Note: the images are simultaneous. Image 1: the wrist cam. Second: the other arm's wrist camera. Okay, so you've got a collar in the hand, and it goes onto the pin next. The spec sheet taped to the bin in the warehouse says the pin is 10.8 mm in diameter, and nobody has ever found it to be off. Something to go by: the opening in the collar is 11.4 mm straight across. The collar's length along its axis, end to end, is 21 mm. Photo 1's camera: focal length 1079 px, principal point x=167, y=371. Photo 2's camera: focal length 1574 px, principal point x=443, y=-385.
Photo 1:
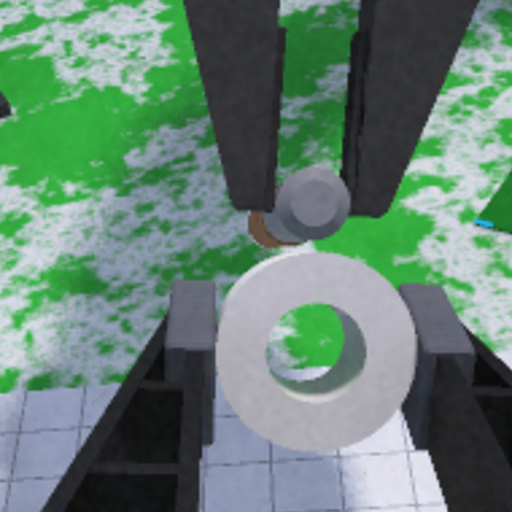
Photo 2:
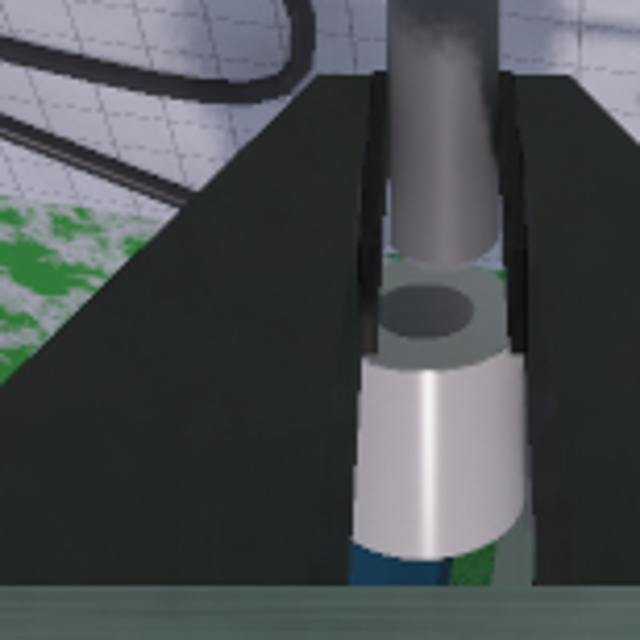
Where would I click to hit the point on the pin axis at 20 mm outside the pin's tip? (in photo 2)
x=443, y=447
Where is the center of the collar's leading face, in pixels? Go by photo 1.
x=300, y=338
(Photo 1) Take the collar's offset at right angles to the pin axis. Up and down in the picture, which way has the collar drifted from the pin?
Down
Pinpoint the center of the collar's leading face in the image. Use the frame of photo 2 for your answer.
x=423, y=310
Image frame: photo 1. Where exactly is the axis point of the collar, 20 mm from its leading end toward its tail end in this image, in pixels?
x=315, y=352
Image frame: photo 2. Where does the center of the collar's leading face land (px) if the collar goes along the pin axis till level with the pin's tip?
x=423, y=169
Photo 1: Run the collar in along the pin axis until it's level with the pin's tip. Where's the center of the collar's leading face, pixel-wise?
x=291, y=329
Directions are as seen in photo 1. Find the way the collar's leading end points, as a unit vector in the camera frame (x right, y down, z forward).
[0.04, -0.11, 0.99]
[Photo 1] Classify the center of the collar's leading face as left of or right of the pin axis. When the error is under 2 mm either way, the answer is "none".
left
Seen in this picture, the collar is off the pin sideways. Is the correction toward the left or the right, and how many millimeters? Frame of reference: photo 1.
Toward the right, 3.1 mm
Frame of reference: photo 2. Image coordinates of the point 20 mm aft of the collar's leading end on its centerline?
x=423, y=480
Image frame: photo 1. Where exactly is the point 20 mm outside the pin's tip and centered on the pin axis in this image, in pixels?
x=329, y=196
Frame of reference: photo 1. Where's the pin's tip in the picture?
x=314, y=203
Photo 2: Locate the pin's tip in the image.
x=443, y=255
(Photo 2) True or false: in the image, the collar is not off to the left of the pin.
False
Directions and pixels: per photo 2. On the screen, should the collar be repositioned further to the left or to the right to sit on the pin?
It should be repositioned further to the right.
